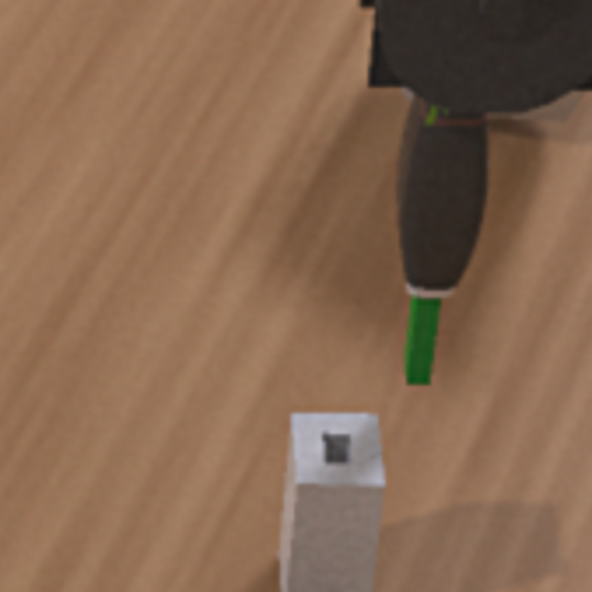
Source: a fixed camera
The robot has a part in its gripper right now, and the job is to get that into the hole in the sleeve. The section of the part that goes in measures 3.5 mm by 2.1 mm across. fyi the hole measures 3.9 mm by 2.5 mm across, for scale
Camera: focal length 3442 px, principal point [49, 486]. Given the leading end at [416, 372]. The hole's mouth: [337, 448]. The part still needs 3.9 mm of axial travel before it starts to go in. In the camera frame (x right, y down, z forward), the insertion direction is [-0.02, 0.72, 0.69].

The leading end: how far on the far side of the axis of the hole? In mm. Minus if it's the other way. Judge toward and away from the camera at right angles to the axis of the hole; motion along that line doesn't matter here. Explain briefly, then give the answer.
Leading end at [416, 372], hole at [337, 448]
Gap along the axis ≈ 3.9 mm
Pushed straight in, it lands at [412, 404]
Its miss has a component of 52.0 px away from the camera
Scale that way ≈ 7.65 px/mm
Offset = 52.0 / 7.65 = 6.8 mm
Answer: +6.8
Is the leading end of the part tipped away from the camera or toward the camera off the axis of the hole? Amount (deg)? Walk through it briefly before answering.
If it were straight, the part would be seen about 48° from end-on
It's seen about 46° from end-on
Its tail end leans 48 - 46 = 2° toward the camera, so its leading end points away from the camera
Answer: Away, 2 degrees
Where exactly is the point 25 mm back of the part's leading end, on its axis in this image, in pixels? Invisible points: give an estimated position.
[445, 157]
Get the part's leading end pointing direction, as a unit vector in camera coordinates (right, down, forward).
[-0.02, 0.69, 0.73]
